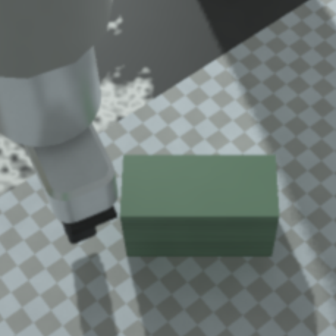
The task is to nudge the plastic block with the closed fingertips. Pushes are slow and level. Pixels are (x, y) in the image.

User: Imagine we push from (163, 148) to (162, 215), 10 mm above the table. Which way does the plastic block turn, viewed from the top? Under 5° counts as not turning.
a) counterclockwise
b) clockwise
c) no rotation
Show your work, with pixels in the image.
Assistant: In the image, it goes mostly down.
The center of mass is at (199, 207). Projected to the push's height, it's at (199, 219).
The push's line passes left of the center of mass.
Pushing down, left of the center of mass, turns it counterclockwise.
Answer: a
